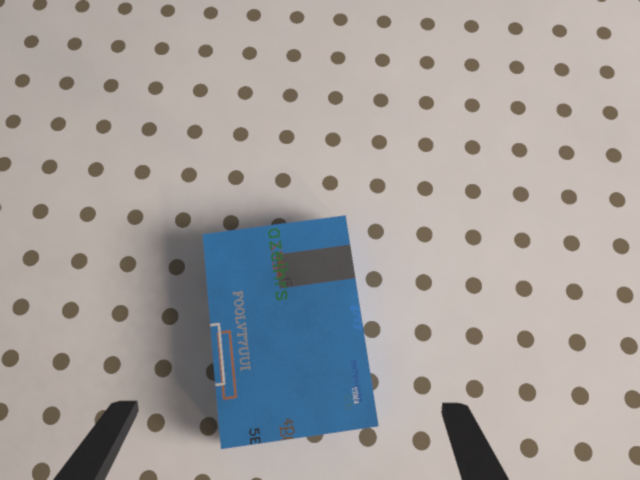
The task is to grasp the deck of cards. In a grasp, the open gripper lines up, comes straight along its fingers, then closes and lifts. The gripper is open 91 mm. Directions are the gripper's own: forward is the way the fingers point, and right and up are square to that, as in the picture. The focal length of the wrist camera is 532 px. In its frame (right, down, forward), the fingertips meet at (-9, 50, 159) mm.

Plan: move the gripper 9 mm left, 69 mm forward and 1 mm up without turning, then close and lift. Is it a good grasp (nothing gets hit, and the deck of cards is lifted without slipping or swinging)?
Yes.
